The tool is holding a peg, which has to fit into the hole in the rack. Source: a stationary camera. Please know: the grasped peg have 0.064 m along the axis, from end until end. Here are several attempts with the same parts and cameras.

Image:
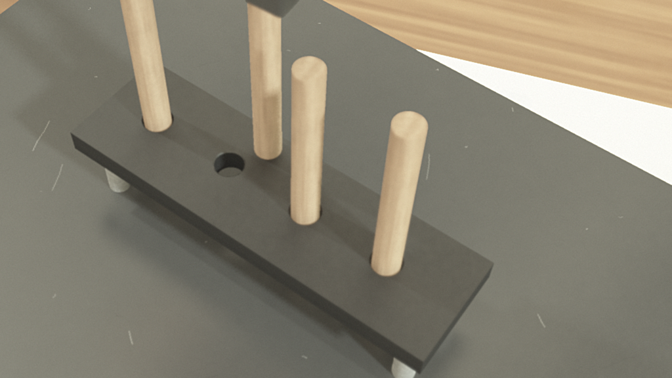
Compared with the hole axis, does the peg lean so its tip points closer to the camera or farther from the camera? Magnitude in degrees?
0°

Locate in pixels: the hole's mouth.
(229, 163)

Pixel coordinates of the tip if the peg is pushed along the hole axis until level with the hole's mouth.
(268, 148)

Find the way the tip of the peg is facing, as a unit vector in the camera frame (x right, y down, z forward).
[-0.04, 0.58, 0.81]

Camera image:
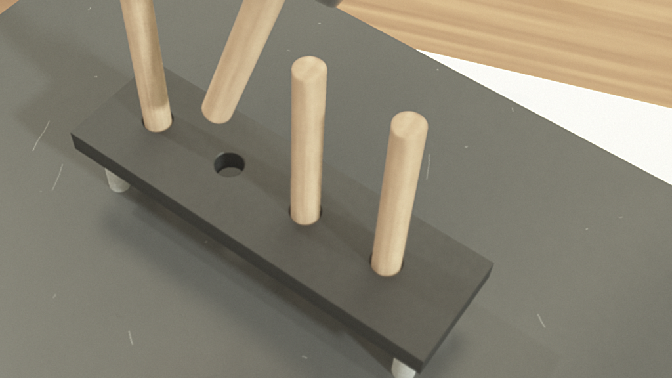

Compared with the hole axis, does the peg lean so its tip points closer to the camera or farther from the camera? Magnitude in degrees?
12° farther

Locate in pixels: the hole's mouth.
(229, 163)

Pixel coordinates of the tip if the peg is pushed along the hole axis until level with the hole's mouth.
(223, 176)

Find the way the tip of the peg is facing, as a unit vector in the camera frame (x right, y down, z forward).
[-0.32, 0.41, 0.85]

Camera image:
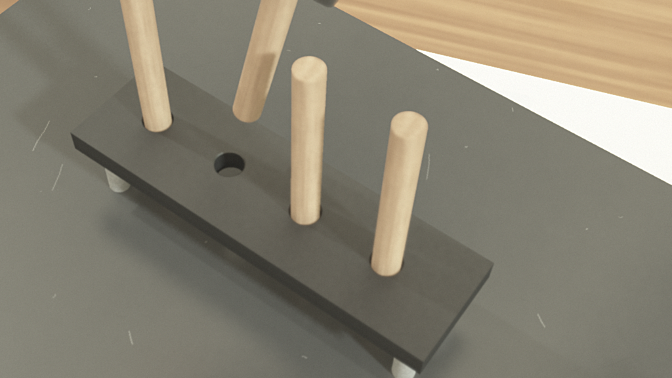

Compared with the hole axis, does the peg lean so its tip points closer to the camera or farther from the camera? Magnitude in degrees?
9° farther

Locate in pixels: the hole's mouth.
(229, 163)

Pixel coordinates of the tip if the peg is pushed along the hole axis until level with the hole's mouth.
(249, 148)

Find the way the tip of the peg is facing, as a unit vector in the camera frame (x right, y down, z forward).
[-0.23, 0.45, 0.86]

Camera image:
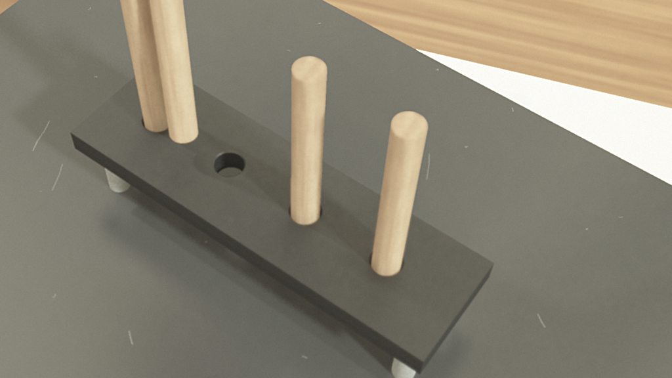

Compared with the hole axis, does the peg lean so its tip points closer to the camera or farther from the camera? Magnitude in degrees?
6° closer

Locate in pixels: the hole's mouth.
(229, 163)

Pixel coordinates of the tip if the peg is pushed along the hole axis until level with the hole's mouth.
(186, 150)

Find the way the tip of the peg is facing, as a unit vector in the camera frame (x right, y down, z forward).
[-0.03, 0.67, 0.75]

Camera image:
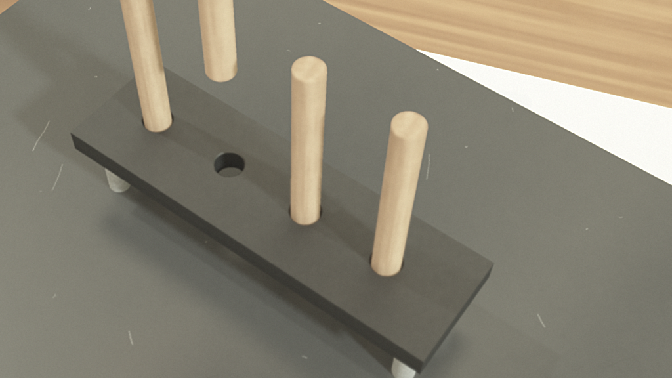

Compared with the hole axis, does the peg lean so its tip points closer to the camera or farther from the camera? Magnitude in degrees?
0°

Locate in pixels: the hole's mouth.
(229, 163)

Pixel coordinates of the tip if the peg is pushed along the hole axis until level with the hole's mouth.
(229, 163)

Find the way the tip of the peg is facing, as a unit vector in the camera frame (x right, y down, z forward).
[-0.04, 0.58, 0.81]

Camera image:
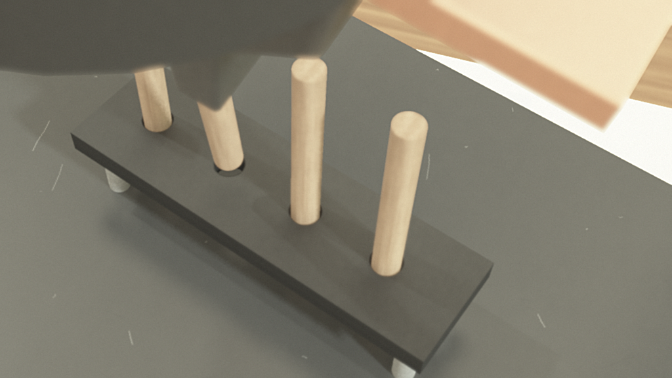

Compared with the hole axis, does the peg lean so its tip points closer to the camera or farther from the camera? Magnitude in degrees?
16° farther

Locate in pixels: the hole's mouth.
(229, 163)

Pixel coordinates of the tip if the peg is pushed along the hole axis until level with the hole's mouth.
(230, 185)

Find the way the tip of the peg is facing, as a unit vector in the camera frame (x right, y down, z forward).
[-0.02, 0.33, 0.94]
